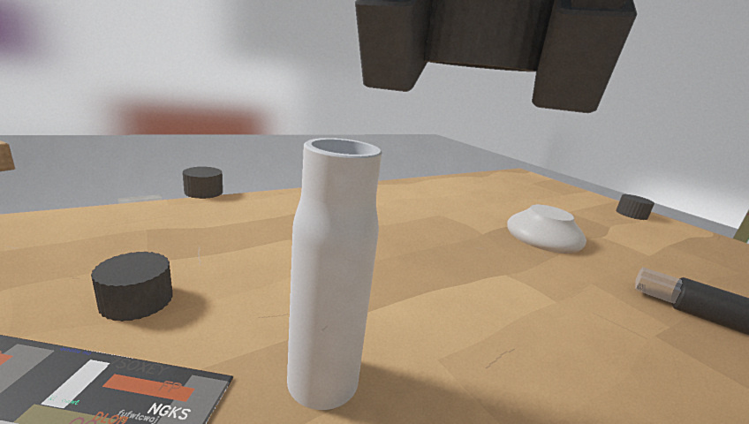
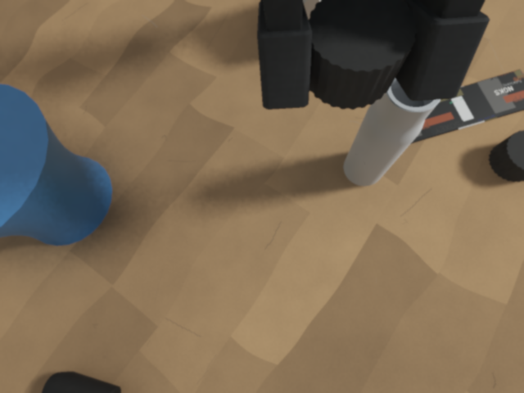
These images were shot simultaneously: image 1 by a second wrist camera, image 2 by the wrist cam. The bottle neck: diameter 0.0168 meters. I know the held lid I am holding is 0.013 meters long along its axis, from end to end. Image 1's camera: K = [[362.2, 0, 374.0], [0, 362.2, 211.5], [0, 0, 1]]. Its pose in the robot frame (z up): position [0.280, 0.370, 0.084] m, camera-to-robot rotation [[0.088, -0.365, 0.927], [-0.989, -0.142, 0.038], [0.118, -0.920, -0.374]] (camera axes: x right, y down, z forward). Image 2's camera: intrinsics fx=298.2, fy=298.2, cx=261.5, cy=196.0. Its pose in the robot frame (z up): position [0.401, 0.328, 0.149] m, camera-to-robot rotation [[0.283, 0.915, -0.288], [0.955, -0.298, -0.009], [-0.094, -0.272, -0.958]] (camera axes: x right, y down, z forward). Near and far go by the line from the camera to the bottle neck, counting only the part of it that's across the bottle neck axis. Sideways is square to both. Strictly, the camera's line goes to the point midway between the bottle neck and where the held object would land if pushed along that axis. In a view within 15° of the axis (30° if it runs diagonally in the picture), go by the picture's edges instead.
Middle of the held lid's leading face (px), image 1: [478, 66]
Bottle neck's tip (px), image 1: [343, 146]
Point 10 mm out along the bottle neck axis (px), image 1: [347, 98]
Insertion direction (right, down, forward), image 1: [-0.12, 0.92, 0.37]
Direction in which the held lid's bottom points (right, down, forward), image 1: [-0.09, 0.93, 0.36]
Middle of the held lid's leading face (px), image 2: [347, 70]
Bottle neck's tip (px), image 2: [414, 87]
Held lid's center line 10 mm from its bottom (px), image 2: [357, 38]
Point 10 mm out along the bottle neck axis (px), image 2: [428, 64]
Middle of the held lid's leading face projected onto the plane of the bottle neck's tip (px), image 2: [336, 112]
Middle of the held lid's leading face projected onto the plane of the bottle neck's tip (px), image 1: [458, 161]
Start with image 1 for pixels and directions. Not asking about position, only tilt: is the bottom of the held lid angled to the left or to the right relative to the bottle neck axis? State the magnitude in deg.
Right, 1.4 deg
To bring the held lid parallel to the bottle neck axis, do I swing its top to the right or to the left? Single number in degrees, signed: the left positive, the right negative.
-1.4
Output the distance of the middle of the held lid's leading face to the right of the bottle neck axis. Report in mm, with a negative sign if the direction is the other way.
25
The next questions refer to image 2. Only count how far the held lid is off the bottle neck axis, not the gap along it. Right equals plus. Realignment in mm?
18 mm
